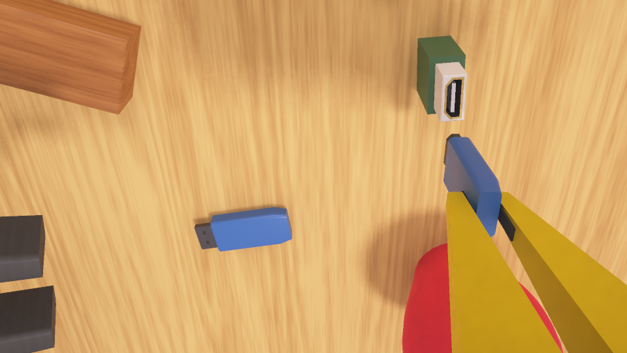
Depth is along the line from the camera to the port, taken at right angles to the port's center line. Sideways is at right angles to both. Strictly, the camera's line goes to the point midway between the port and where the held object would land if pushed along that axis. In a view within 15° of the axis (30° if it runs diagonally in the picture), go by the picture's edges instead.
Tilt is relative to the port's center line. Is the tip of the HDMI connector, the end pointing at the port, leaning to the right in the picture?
No
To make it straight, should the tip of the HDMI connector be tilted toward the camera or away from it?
The tip should be tilted 4° toward the camera.
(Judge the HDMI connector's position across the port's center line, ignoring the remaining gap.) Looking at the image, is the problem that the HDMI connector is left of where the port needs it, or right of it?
It's left of it.
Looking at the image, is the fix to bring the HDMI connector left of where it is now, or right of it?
The fix is to bring it right.
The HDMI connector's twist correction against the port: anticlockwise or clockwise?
The twist correction is anticlockwise.
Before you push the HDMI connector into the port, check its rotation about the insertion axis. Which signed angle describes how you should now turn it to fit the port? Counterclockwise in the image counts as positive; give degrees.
+5°
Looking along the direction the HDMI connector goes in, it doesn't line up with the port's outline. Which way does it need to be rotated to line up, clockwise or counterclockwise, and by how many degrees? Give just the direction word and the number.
counterclockwise 5
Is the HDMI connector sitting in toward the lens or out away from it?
out
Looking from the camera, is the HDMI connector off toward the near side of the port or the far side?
Far side
